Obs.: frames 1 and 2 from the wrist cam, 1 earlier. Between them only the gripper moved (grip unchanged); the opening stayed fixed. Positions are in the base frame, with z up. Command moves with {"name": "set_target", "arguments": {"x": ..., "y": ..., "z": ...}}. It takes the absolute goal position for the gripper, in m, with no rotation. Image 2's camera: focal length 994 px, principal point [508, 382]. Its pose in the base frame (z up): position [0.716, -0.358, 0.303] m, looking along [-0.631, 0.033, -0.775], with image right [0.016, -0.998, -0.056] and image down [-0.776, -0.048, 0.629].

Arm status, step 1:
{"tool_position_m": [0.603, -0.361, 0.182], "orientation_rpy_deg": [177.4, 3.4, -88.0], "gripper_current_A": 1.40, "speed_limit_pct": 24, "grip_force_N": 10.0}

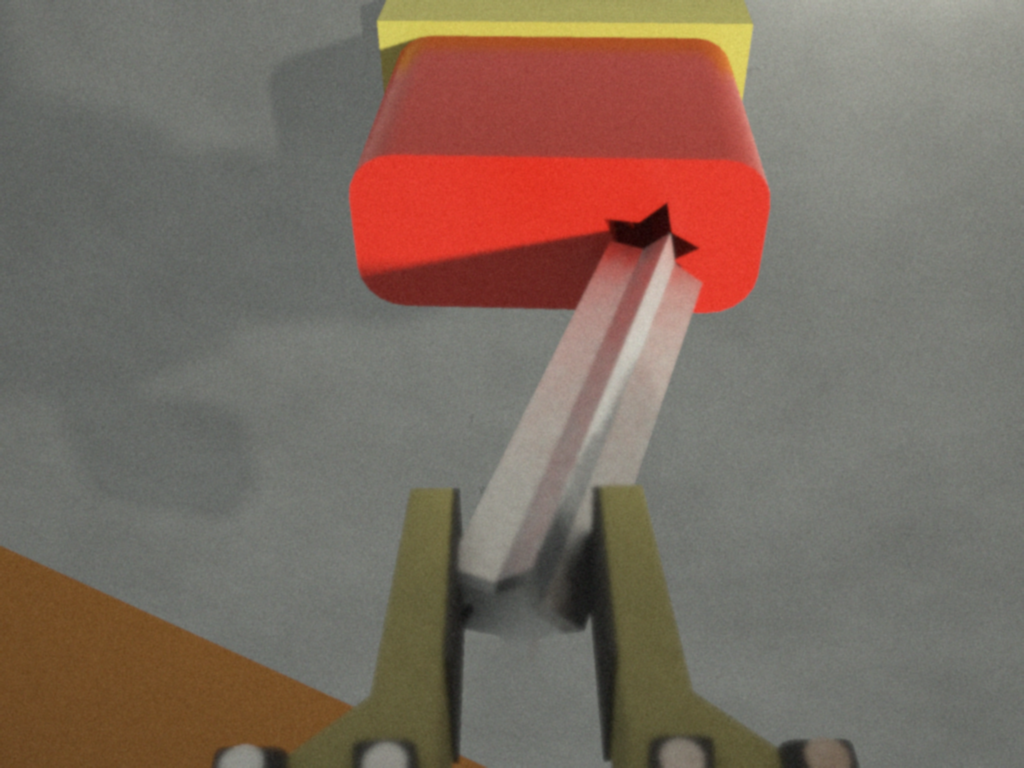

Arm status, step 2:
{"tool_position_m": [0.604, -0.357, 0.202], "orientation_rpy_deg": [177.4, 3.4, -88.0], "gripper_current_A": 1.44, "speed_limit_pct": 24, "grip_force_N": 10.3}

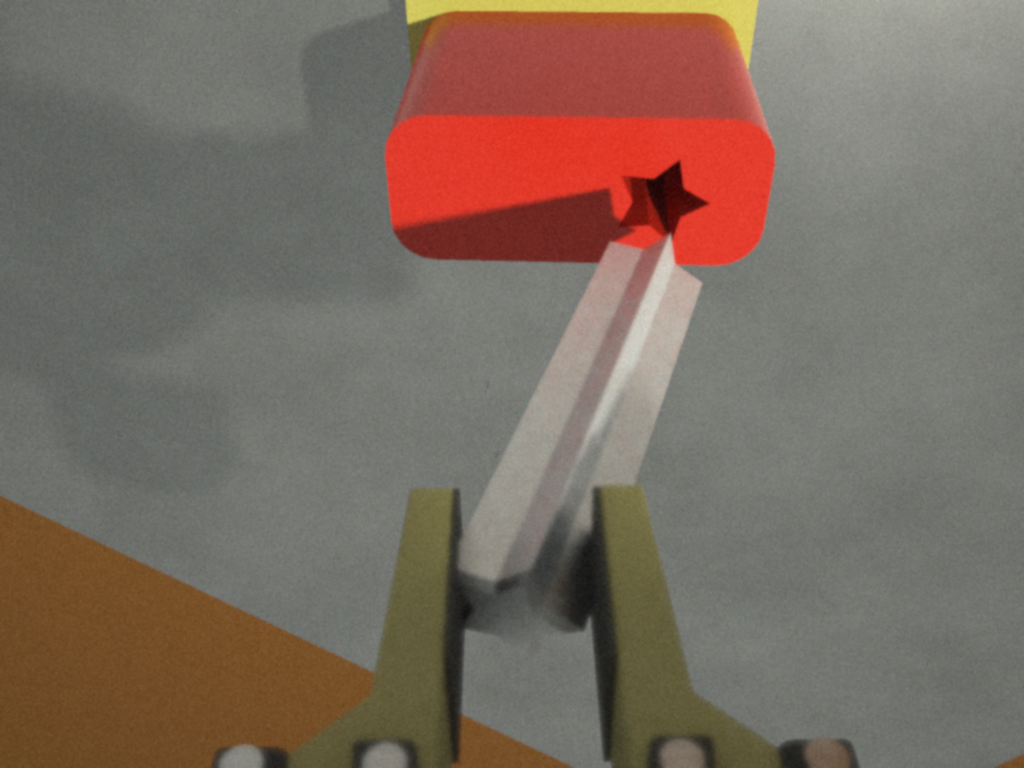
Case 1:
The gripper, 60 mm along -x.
{"name": "set_target", "arguments": {"x": 0.544, "y": -0.357, "z": 0.202}}
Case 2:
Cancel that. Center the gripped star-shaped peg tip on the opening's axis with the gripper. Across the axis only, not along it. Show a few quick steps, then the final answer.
Now at [0.604, -0.357, 0.202]
Move by [0.003, -0.003, 0.000]
x: 0.604 + 0.003 = 0.607
y: -0.357 - 0.003 = -0.360
z: 0.202 + 0.000 = 0.202
Answer: {"name": "set_target", "arguments": {"x": 0.607, "y": -0.360, "z": 0.202}}
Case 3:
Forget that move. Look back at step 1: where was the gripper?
[0.603, -0.361, 0.182]
